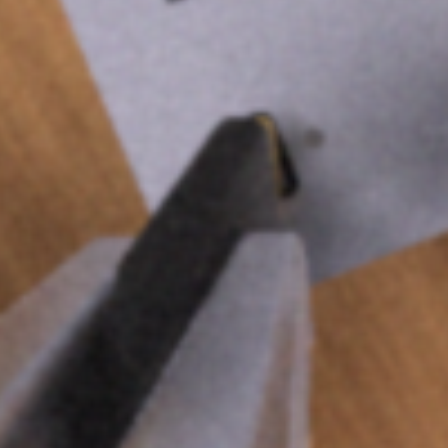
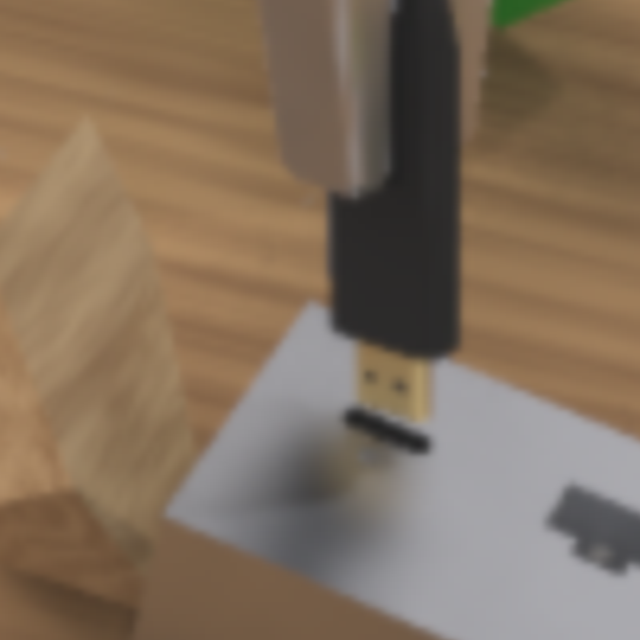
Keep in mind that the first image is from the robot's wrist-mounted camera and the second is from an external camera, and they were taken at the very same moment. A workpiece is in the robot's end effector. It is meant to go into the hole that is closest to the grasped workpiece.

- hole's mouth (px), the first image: (271, 155)
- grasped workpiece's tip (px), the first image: (265, 156)
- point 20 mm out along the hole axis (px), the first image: (241, 156)
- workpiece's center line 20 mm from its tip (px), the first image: (215, 241)
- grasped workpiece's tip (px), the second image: (393, 410)
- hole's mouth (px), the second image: (387, 431)
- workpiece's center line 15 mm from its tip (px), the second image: (393, 260)
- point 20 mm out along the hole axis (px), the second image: (431, 271)
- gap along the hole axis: 2 mm
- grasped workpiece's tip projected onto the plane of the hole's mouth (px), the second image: (388, 429)
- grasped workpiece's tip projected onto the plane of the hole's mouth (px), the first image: (268, 156)
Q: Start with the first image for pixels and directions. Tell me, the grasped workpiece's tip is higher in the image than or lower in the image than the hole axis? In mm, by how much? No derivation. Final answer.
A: 0 mm
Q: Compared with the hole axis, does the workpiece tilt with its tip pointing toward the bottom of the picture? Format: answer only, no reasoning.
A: no
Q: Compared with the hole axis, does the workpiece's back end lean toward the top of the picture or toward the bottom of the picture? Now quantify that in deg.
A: down, 20.5°
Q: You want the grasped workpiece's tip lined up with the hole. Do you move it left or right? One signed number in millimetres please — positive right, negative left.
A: 0
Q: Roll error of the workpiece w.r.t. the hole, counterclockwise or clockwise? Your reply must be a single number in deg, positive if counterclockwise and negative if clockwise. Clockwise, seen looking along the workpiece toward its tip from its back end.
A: -19.6
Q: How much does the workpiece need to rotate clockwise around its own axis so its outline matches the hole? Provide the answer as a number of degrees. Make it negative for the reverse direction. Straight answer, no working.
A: -19.6
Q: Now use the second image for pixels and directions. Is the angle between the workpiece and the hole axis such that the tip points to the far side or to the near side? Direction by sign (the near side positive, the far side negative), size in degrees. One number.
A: 16.1
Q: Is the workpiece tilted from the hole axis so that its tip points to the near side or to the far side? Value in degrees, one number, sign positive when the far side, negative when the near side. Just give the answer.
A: -16.1
